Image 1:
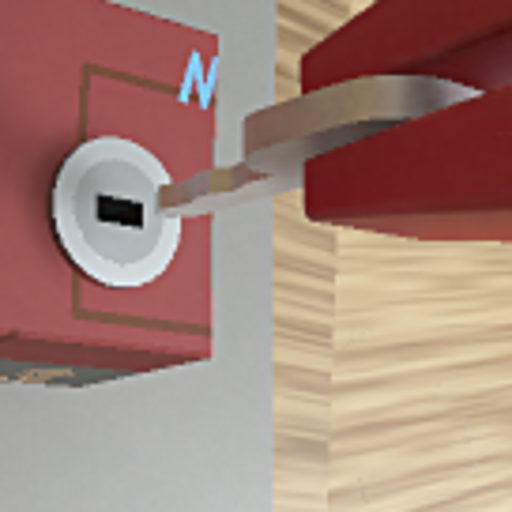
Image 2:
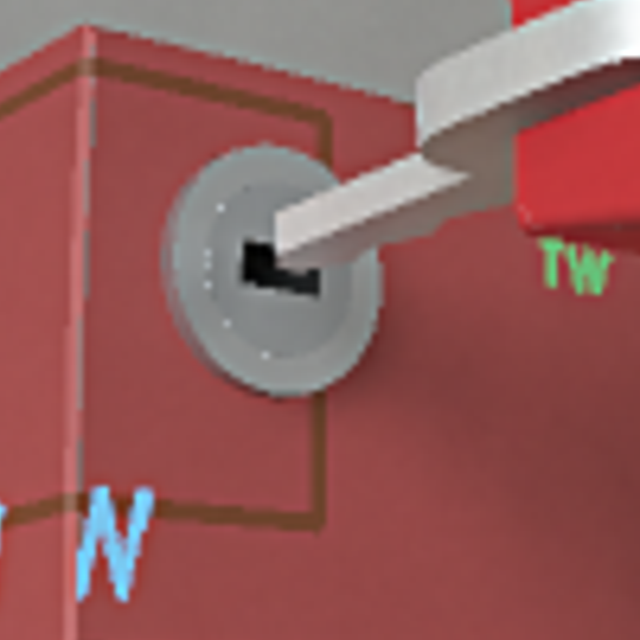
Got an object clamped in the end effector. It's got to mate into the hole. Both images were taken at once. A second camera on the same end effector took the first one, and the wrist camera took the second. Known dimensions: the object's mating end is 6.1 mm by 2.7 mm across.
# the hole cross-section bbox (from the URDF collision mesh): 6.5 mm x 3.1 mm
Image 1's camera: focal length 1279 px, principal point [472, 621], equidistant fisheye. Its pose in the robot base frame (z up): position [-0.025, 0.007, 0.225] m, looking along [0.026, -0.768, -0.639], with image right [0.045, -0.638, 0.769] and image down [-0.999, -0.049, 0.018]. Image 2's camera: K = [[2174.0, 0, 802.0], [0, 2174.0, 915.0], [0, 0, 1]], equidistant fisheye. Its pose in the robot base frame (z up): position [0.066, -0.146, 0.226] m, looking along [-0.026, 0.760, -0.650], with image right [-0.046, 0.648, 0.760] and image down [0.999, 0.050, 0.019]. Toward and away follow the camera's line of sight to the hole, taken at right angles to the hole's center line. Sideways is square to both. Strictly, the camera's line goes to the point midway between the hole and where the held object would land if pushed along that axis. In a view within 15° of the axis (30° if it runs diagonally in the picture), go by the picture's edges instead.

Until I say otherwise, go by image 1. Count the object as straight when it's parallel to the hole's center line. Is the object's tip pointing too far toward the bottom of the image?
No
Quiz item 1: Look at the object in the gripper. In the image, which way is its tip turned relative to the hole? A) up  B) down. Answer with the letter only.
A
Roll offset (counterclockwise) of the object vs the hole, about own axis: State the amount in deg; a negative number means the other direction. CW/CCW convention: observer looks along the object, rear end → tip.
3
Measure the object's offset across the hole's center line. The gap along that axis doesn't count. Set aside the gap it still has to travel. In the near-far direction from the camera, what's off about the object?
It's too far from the camera.
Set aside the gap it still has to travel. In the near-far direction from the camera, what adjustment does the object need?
Move it nearer the camera.
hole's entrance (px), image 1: [119, 211]
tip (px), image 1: [163, 205]
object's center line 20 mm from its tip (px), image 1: [286, 168]
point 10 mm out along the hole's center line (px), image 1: [174, 190]
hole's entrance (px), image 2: [280, 268]
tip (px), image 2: [288, 250]
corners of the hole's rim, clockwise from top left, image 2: [241, 239], [320, 254], [319, 297], [240, 284]
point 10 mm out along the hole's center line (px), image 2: [374, 237]
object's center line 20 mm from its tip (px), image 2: [494, 167]
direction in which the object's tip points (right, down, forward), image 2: [-0.76, 0.02, 0.65]
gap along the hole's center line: 4.5 mm
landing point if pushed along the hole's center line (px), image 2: [247, 264]
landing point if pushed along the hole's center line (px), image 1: [139, 214]
